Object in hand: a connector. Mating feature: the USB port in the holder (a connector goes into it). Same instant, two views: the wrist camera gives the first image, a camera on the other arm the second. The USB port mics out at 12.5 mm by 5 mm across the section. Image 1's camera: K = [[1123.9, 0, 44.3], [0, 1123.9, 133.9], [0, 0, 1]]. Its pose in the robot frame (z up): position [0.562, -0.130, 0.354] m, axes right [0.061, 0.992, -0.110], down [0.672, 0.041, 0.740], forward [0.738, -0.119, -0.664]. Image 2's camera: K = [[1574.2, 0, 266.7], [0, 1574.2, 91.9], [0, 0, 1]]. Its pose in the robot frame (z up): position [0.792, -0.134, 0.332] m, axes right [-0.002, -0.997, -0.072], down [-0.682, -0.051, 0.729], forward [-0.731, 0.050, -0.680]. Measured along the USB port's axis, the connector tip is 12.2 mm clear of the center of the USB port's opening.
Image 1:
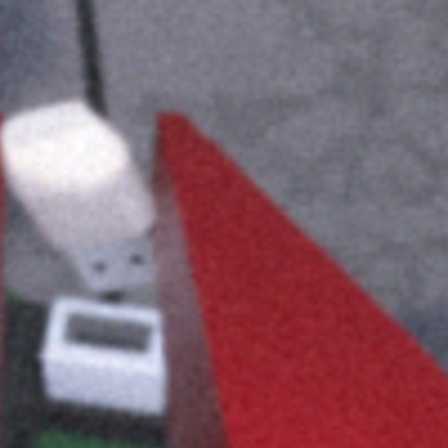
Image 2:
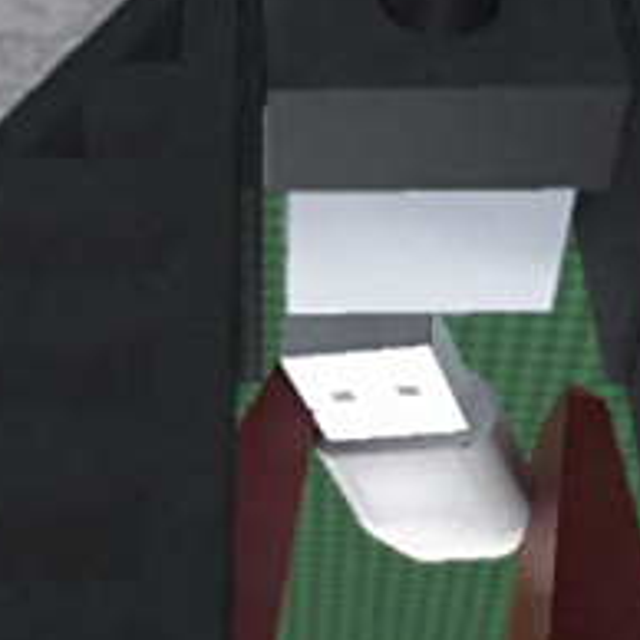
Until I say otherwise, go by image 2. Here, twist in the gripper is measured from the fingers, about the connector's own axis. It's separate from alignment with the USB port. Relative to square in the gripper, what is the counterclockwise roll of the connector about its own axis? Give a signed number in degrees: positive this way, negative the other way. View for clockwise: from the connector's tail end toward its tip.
-4

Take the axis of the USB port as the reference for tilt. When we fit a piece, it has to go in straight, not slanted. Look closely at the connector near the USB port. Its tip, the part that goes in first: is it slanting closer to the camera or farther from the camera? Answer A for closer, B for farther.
A

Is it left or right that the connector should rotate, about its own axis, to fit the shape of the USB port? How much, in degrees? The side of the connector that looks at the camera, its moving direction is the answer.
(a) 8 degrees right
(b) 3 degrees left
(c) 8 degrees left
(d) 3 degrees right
a

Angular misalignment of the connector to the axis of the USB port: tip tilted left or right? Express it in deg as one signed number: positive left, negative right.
20

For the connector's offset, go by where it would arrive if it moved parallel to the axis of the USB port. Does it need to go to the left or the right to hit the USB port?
right

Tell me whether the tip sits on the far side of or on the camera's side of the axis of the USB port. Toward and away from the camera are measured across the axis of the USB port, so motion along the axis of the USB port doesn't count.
Far side

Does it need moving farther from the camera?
No.

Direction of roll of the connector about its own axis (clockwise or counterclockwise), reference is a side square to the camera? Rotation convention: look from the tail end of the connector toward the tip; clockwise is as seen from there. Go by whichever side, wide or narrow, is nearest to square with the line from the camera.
Counterclockwise
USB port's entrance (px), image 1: (108, 333)
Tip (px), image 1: (133, 273)
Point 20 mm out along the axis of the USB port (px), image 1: (104, 257)
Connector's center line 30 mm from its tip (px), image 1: (49, 135)
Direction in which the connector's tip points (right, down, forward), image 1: [0.39, 0.64, 0.66]
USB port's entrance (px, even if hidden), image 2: (412, 257)
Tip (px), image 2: (355, 328)
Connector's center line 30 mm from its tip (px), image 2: (457, 518)
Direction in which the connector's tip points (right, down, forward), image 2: [-0.34, -0.66, -0.67]
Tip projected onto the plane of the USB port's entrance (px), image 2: (362, 223)
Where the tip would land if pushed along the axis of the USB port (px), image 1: (133, 318)
